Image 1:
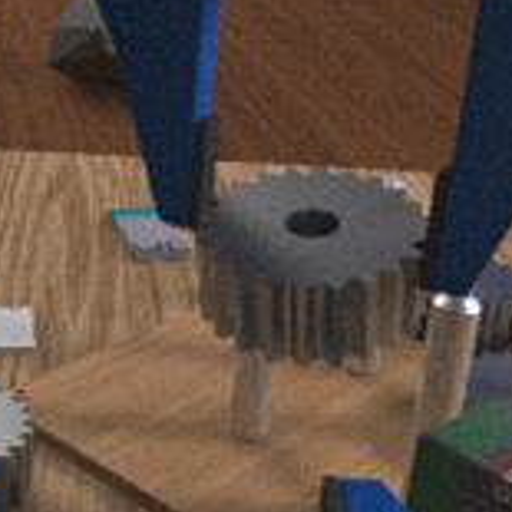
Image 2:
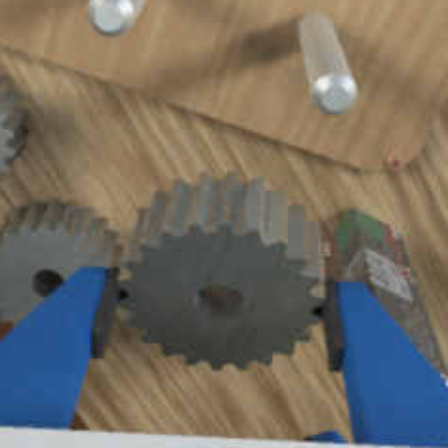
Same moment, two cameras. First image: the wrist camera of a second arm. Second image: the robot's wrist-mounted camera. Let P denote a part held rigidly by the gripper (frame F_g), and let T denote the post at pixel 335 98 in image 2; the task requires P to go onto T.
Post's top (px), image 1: (459, 294)
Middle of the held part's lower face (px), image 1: (311, 297)
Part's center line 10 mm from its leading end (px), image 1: (312, 248)
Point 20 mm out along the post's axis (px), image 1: (476, 196)
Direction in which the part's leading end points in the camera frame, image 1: [0.04, 0.85, 0.52]
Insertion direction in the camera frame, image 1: [-0.09, 0.93, 0.37]
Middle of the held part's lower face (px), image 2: (226, 247)
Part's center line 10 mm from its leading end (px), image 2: (222, 283)
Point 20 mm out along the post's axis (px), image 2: (347, 138)
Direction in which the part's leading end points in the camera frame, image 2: [0.05, -0.55, 0.84]
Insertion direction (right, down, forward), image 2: [-0.01, -0.36, 0.93]
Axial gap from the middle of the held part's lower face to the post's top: 6.4 mm
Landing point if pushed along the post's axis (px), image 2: (227, 231)
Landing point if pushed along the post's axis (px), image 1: (307, 330)
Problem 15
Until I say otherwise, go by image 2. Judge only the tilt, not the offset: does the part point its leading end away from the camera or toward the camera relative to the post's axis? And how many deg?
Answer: 12° toward
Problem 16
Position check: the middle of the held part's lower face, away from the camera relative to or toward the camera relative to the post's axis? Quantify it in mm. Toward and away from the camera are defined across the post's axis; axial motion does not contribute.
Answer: 27.9 mm away
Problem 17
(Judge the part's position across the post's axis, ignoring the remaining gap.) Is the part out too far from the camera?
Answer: Yes
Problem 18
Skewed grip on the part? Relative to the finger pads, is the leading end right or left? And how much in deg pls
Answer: 2° right
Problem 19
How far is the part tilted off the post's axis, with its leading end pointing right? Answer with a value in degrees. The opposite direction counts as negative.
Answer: 4
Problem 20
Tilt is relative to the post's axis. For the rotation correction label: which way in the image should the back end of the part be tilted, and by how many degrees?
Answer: Right, 4°
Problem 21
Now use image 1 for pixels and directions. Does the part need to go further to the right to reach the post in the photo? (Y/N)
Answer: Y
